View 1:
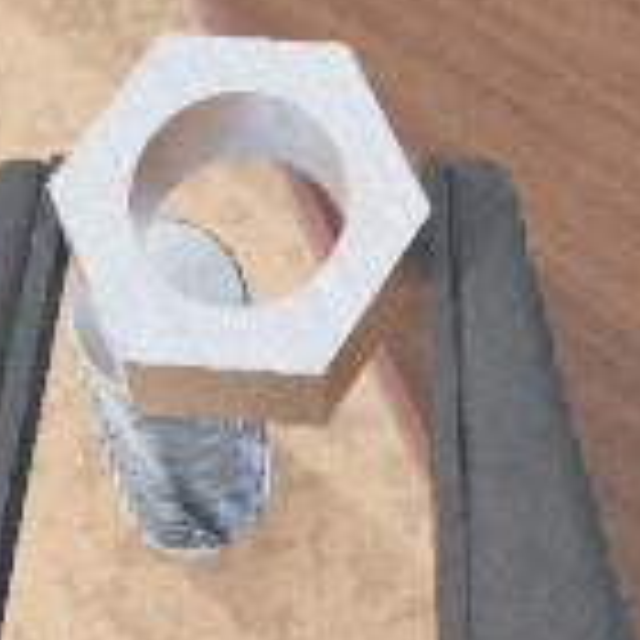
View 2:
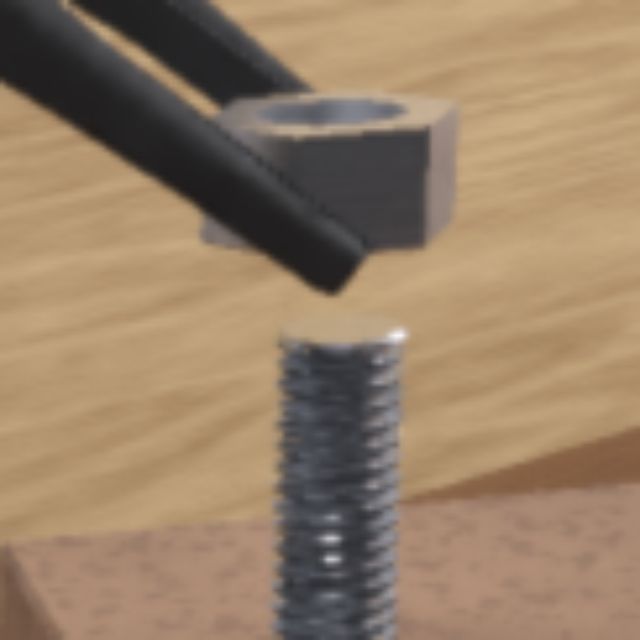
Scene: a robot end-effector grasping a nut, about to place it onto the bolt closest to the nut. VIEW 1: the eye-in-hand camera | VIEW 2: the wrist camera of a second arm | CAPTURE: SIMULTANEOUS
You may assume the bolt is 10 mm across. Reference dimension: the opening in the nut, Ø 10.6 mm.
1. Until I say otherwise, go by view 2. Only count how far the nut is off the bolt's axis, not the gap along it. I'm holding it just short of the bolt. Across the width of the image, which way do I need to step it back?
To the right.
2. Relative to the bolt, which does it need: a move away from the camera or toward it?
away
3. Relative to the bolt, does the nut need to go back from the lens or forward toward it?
Back from the lens, 4.9 mm.
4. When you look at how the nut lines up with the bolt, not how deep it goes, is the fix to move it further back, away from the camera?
Yes
